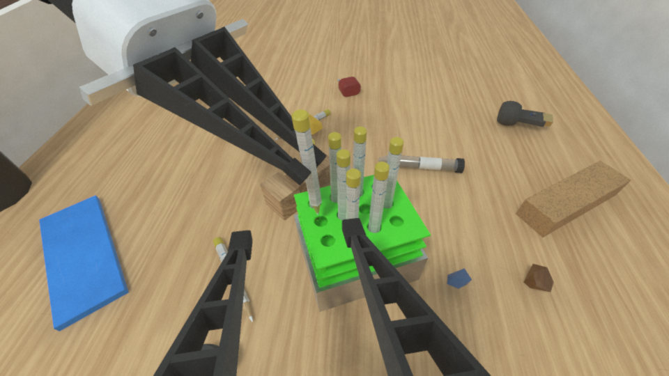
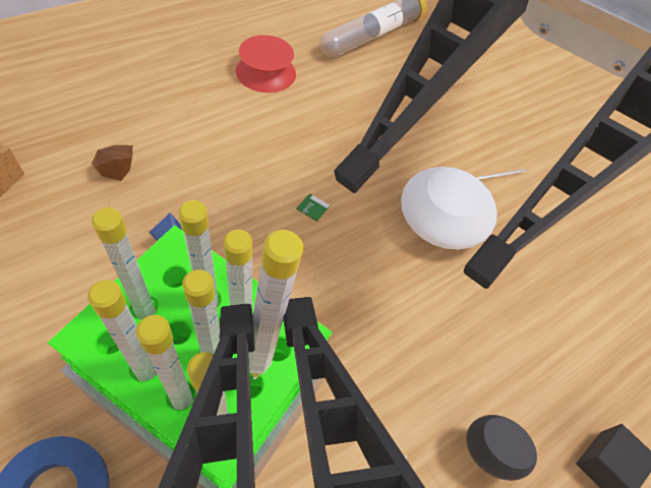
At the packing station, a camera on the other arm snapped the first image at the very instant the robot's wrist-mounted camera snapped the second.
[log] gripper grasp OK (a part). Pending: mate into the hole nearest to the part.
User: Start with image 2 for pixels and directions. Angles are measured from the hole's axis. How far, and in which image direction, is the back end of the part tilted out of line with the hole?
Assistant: 4° to the right
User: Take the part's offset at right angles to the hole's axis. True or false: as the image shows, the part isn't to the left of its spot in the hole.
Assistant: True
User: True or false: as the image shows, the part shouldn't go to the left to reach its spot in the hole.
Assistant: False
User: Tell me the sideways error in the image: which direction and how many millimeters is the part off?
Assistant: Right, 2.3 mm
